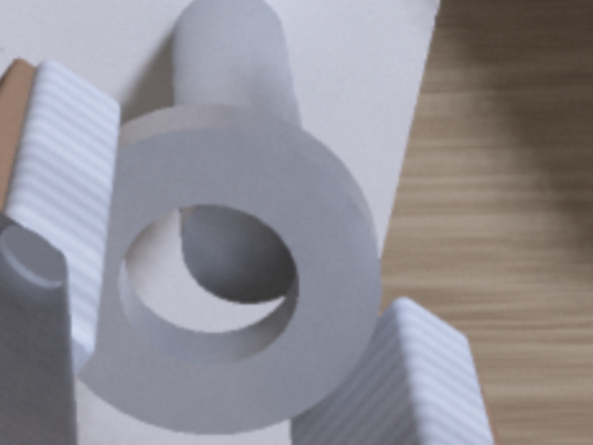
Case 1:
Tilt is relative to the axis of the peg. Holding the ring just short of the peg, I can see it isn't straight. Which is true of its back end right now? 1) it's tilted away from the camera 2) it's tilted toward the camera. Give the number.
2

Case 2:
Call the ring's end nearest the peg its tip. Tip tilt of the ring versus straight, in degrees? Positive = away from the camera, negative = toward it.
+3°

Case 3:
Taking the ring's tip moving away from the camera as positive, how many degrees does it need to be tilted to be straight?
-3°

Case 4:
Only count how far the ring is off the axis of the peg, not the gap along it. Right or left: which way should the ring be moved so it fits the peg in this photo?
right

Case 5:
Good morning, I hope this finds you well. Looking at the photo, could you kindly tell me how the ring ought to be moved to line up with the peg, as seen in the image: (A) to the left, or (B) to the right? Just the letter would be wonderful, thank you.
B

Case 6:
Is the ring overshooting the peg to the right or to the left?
left

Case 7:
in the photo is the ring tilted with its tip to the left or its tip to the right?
right

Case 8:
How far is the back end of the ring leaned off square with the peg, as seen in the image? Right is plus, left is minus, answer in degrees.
-4°

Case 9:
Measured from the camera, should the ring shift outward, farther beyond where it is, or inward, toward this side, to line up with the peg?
Outward
